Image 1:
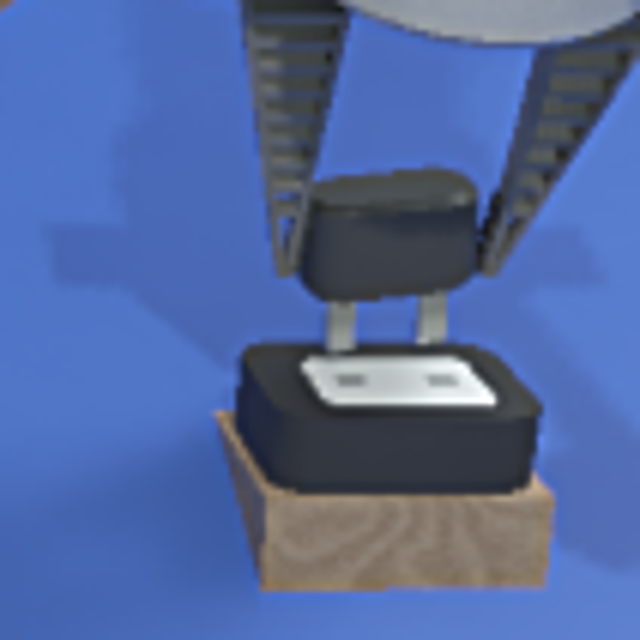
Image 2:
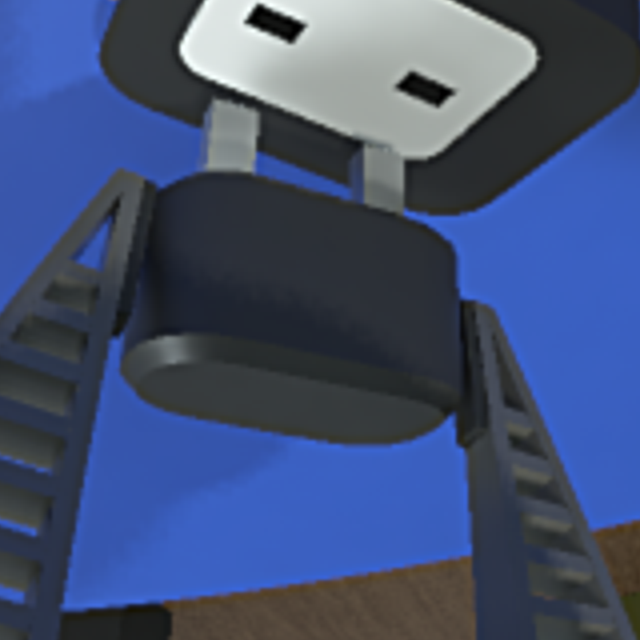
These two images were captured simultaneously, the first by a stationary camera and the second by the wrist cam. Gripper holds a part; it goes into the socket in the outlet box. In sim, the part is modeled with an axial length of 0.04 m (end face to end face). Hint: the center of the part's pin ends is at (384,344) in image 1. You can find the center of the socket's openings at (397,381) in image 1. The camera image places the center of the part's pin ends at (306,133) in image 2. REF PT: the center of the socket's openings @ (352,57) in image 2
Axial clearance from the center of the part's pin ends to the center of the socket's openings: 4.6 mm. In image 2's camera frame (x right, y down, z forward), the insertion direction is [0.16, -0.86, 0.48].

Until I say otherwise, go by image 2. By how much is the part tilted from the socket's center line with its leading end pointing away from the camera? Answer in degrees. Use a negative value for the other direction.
1
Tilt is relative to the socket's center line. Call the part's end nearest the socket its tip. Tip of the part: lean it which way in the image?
Right
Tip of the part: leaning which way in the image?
Left
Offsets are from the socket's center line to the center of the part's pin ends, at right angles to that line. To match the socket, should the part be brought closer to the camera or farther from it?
Closer
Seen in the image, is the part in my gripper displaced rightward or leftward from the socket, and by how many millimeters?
Leftward, 4.0 mm
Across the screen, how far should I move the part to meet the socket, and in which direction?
4.0 mm to the right
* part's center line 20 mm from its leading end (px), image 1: (386,265)
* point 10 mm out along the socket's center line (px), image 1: (402,340)
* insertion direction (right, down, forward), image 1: [-0.02, 0.89, 0.46]
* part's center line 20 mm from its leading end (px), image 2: (300,261)
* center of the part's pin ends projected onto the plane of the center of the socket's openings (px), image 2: (312,106)
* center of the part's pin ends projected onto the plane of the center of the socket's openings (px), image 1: (381,362)
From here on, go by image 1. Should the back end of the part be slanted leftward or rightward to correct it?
It should be slanted rightward.
